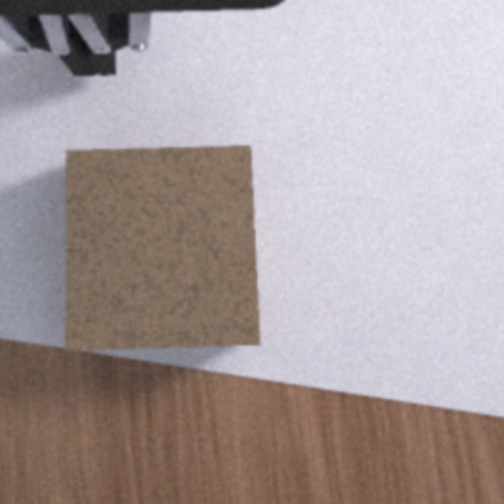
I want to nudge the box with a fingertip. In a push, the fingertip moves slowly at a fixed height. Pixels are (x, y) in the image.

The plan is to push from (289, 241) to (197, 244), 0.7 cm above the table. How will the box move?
It slides along with almost no turn.
